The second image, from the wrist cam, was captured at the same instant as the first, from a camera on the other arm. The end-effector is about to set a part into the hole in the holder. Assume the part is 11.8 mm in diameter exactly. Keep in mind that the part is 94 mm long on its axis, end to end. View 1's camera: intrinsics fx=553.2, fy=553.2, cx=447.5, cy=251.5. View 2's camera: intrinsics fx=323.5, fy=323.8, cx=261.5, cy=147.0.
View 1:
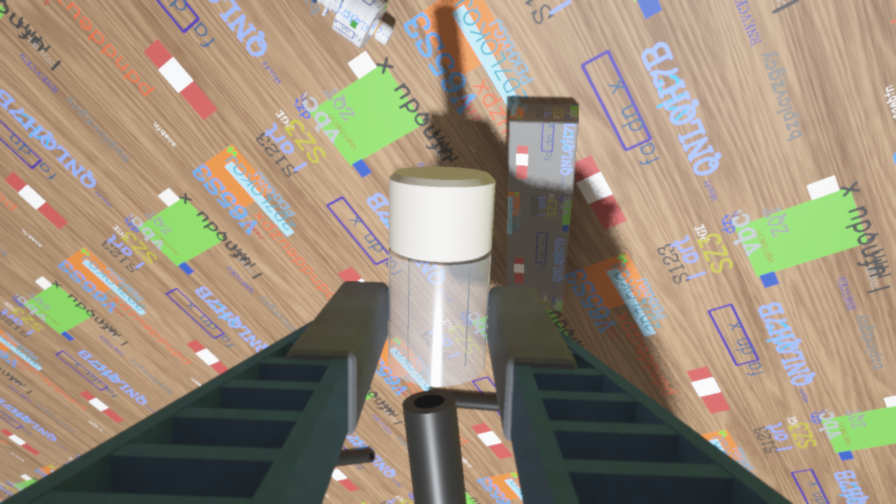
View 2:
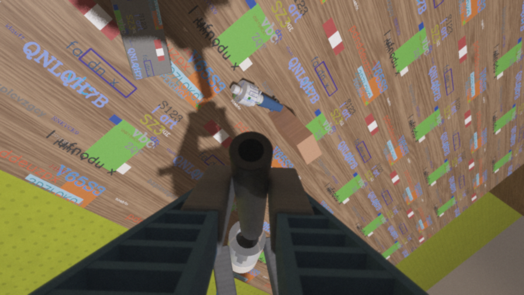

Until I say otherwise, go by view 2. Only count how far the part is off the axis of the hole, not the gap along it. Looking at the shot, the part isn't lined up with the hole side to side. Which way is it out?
Right
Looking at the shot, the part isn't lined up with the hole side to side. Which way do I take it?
Left
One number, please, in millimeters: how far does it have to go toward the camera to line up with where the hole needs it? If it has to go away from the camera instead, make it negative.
+1.6 mm
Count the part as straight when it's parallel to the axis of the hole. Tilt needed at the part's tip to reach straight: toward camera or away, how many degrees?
Toward, 9°
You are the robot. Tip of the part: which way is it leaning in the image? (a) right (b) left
a
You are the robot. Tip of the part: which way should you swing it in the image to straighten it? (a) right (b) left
b
